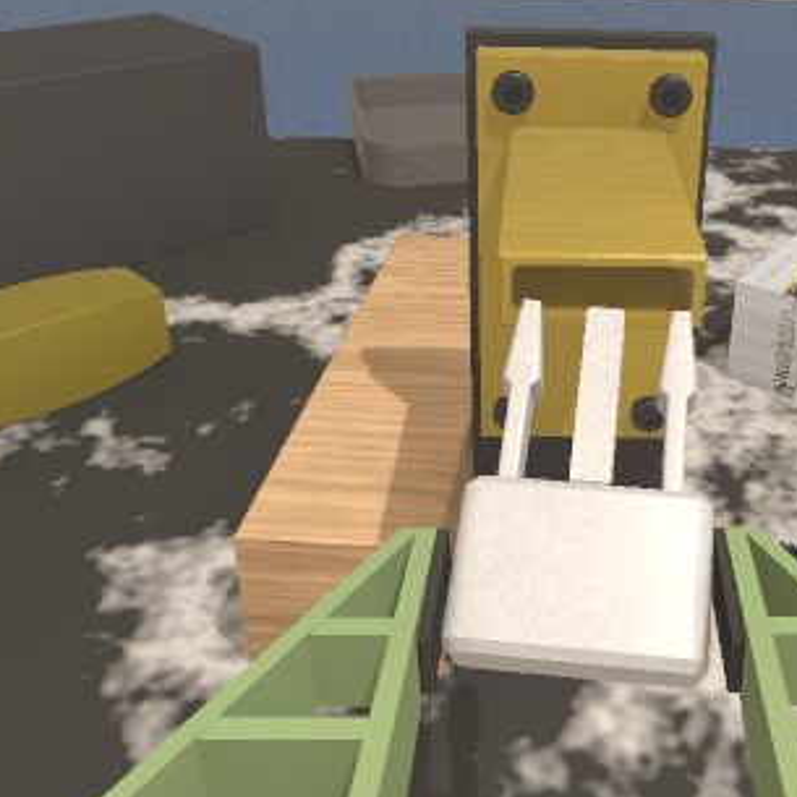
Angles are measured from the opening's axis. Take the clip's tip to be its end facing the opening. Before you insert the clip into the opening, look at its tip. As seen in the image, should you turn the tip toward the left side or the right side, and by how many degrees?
The left side, 10 degrees
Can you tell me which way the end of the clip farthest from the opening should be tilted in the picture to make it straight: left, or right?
Right
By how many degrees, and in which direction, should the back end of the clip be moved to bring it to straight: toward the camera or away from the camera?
33°, toward the camera
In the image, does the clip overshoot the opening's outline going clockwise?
No.
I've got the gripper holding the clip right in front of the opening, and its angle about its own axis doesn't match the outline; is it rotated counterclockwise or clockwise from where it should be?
It's rotated 2° counterclockwise from where it should be.
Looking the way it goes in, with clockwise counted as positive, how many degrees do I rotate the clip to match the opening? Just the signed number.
+2
